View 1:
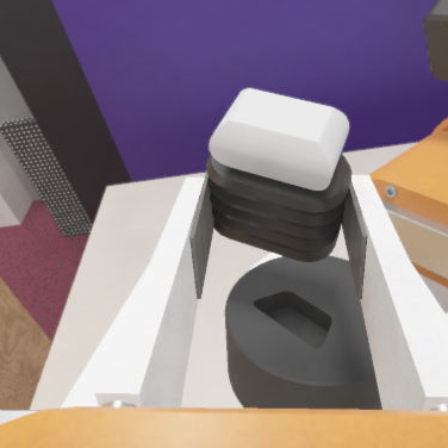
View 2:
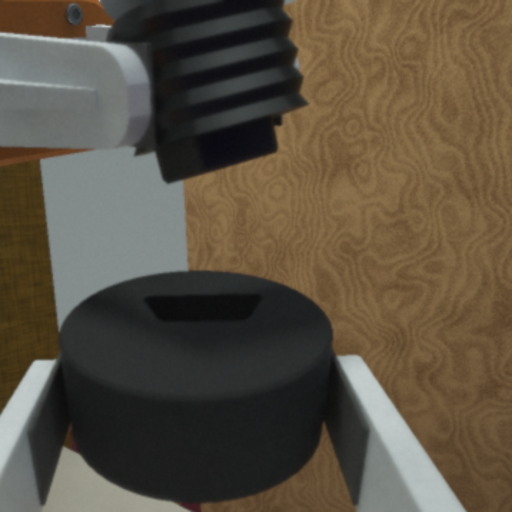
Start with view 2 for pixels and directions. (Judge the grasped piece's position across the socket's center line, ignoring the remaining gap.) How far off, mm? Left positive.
-4.9 mm
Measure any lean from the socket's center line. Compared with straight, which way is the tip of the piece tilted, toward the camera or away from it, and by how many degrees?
Toward the camera, 12°
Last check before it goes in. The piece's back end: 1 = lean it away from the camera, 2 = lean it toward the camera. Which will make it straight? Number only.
2
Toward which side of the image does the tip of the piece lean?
Right
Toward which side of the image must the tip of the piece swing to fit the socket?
Left
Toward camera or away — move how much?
4.1 mm toward the camera.
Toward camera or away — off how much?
4.1 mm away from the camera.
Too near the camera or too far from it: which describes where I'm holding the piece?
Too far from it.
